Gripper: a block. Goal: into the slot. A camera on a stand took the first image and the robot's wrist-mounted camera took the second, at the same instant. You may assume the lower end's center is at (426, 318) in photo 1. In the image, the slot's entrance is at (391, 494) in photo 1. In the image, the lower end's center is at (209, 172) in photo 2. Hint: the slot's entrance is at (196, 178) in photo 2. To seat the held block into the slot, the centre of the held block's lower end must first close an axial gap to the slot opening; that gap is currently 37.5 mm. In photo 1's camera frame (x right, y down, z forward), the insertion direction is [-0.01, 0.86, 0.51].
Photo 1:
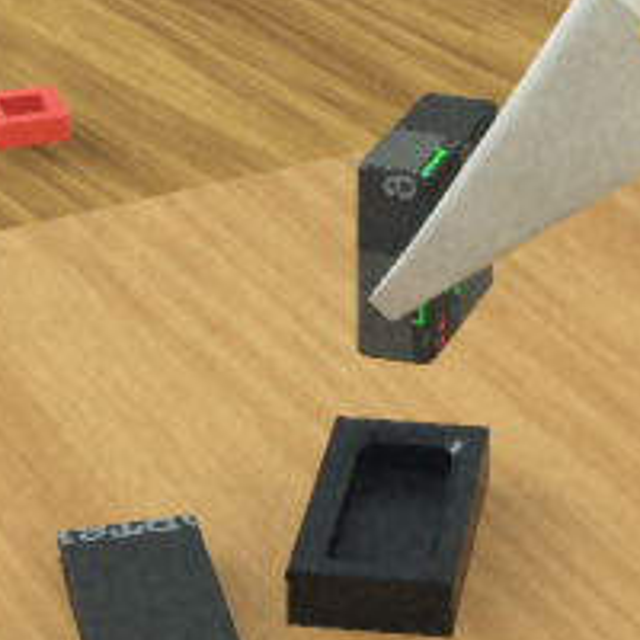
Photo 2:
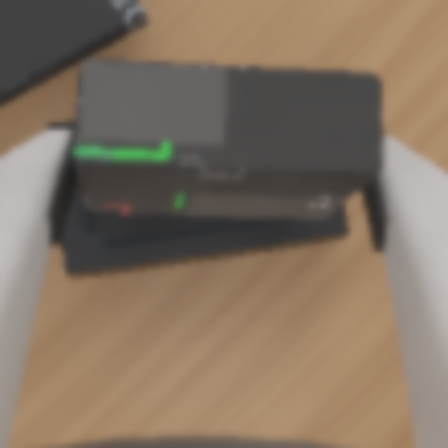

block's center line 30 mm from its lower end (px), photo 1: (428, 165)
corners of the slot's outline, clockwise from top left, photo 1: (361, 432), (455, 439), (424, 561), (323, 554)
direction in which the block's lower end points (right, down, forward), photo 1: [-0.03, 0.90, 0.44]
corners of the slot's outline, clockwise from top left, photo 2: (79, 147), (299, 116), (315, 207), (90, 240)
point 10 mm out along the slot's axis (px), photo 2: (196, 168)
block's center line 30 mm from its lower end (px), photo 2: (227, 129)
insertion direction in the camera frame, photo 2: [-0.01, 0.29, 0.96]
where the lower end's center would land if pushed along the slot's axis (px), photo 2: (208, 208)
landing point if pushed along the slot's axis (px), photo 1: (425, 493)

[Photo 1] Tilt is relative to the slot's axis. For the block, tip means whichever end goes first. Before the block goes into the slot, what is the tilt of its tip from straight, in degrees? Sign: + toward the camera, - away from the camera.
+4°

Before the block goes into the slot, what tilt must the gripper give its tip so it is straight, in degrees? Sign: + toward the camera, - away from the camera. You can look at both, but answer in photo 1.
-4°

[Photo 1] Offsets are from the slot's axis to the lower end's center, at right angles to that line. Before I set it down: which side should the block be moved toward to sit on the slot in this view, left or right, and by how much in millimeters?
Left, 6 millimeters

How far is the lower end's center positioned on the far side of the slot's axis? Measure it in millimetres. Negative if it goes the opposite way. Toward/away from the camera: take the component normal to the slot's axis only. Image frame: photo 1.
1

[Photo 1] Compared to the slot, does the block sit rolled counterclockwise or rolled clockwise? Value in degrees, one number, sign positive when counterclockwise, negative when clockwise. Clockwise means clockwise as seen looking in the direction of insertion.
-10

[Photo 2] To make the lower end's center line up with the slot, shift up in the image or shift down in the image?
up

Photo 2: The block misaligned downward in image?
Yes
